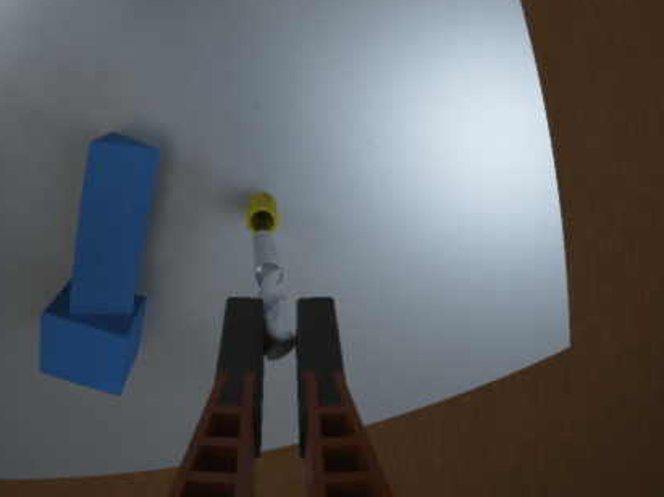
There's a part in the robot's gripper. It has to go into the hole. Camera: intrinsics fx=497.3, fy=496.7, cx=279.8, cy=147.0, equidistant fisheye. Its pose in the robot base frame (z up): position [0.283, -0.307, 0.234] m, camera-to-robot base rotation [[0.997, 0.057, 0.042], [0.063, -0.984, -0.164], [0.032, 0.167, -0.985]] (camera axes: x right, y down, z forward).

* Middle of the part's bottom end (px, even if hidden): (262, 240)
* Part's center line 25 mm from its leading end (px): (266, 262)
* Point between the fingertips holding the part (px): (280, 323)
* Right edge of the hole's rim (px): (273, 221)
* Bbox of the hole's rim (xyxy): [250, 210, 273, 232]
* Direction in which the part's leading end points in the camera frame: [-0.09, -0.13, 0.99]
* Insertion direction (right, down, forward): [-0.03, -0.17, 0.99]
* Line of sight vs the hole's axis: 18.2 deg
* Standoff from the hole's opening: 20.8 mm
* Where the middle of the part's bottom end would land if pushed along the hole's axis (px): (263, 223)
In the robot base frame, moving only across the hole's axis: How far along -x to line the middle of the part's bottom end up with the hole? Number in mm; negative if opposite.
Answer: 0.4
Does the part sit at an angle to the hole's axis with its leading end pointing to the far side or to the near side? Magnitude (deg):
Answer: Far side, 1.9 deg
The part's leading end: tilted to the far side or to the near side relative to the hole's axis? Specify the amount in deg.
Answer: Far side, 1.9 deg
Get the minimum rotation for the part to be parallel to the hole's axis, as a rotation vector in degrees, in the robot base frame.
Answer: [2, -3, 0]
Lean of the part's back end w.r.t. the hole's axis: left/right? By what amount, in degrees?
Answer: Right, 3.1 deg
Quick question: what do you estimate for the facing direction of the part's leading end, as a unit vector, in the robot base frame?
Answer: [-0.05, -0.04, -1.00]
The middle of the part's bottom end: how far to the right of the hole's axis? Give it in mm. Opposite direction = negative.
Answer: 0.4
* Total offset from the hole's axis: 1.0 mm
